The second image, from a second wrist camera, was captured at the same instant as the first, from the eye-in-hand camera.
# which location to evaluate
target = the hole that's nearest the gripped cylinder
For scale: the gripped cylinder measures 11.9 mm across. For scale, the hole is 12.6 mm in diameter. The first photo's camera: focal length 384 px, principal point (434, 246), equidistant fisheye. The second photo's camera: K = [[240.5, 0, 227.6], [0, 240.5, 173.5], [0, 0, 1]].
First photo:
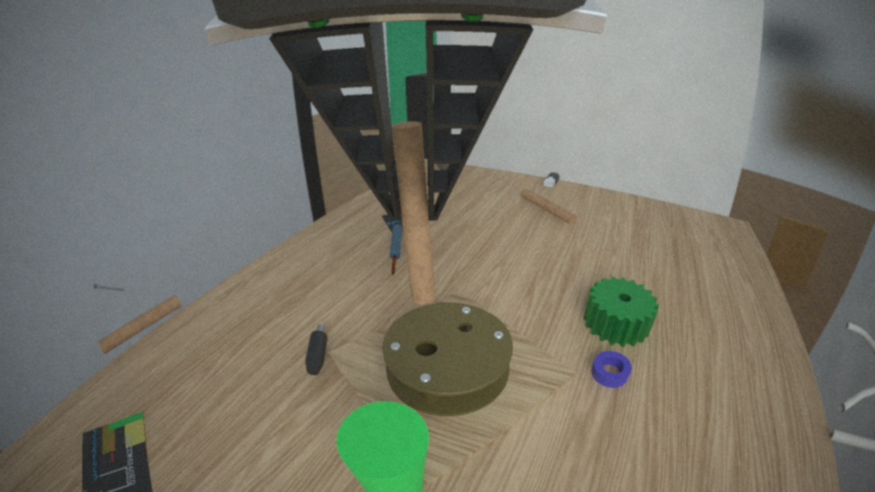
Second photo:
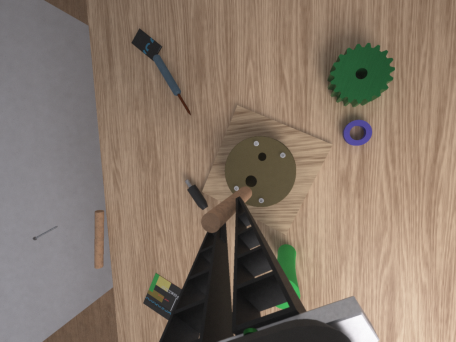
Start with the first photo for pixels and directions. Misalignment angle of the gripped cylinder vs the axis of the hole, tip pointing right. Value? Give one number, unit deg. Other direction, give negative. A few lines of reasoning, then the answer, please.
Tip at (423, 296)
50 mm back along its center line: (414, 202)
If it were straight, that would be at (418, 202)
The difference has a component of 4.9 px left
At about 2.36 px/mm, that's 4.9 / 2.36 = 2.1 mm
Its tail end leans asin(2.1 / 50) = 2° that way, so its tip points right
Final answer: +2

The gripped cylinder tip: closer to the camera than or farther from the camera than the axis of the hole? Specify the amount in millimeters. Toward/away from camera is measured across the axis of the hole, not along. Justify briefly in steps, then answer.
The first photo: tip at (423, 296), hole at (426, 348)
The second photo: tip at (245, 192), hole at (251, 181)
Let g be the gap along the axis, d the offset away from the first photo's camera, and s the offset to the right in the first photo
s ≈ 0.0 mm
In the first photo it looks 25.2 mm out along the axis: 0.7 g + 0.71 d = 25.2
In the second photo it looks 5.1 mm across the axis (down is positive): -0.99 d + 0.11 s = 5.1
Solving: g = 41.2 mm, d = -5.2 mm
Final answer: 5.2 mm closer
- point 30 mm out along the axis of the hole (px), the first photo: (424, 307)
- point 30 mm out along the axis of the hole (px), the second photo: (245, 185)
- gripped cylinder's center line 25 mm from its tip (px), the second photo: (238, 199)
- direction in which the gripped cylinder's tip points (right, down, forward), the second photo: [0.31, -0.13, 0.94]
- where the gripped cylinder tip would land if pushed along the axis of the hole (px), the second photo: (253, 185)
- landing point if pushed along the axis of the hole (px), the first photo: (426, 354)
